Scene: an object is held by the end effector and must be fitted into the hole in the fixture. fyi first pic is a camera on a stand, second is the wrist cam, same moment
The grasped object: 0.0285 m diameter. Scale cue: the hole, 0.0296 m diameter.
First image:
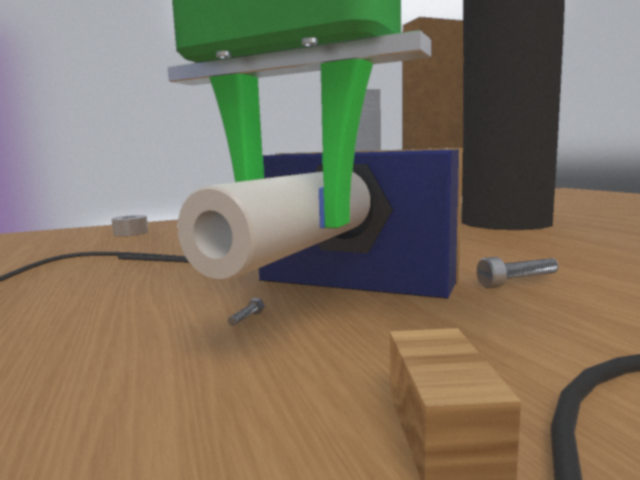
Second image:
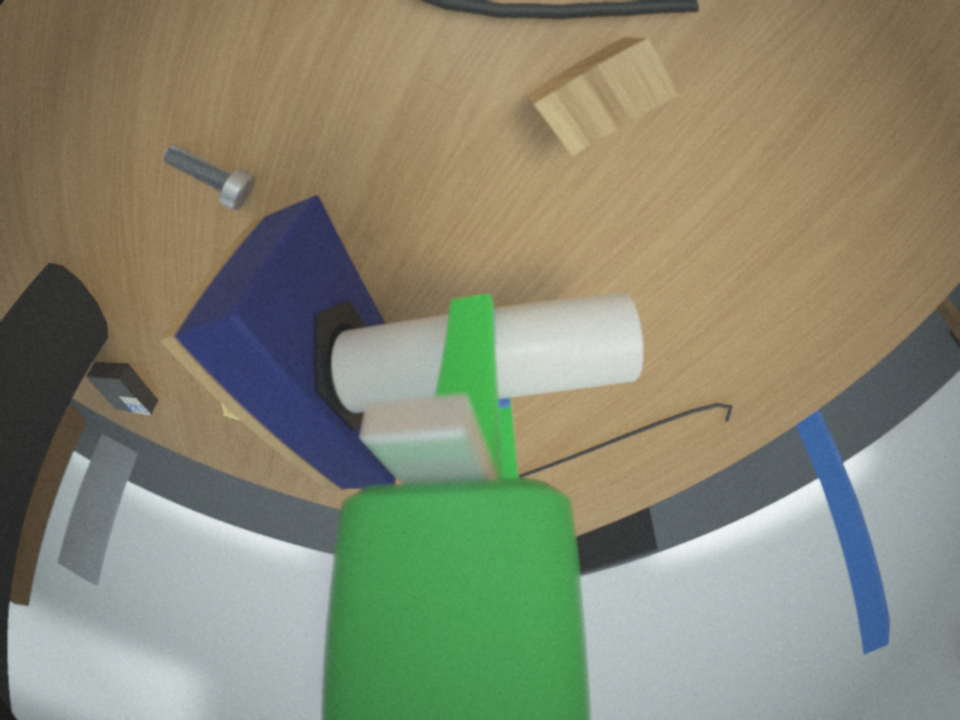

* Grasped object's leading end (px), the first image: (341, 200)
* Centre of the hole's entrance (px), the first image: (343, 208)
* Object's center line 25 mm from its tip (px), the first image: (317, 206)
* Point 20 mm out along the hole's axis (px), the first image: (326, 214)
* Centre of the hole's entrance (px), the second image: (351, 363)
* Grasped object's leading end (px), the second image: (353, 371)
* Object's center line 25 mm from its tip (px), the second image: (420, 363)
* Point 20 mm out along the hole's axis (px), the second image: (401, 354)
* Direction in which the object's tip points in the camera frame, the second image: [-0.99, 0.13, 0.11]
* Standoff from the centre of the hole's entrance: 1.9 mm
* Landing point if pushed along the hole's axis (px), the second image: (348, 372)
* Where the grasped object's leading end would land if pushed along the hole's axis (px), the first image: (343, 199)
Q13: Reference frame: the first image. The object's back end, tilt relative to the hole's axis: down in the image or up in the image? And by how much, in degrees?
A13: 1 degree up
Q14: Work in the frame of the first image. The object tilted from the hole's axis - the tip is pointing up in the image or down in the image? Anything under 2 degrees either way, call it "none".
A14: none
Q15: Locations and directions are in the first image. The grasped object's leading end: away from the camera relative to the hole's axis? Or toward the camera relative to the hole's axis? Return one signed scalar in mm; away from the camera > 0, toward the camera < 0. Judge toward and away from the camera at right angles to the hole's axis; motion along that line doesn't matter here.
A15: -1.5
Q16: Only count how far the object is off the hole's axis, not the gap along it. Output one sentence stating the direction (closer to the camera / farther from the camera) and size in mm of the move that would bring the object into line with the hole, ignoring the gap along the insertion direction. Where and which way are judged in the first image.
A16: Move it 1.5 mm farther from the camera.
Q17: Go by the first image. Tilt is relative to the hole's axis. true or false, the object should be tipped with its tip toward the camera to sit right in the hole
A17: false
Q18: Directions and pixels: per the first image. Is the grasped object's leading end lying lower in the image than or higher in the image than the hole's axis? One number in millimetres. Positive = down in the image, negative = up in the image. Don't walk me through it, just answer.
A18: -4.1
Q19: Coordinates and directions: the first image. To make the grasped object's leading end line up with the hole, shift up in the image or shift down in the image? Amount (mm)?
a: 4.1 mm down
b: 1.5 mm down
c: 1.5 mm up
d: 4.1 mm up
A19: a
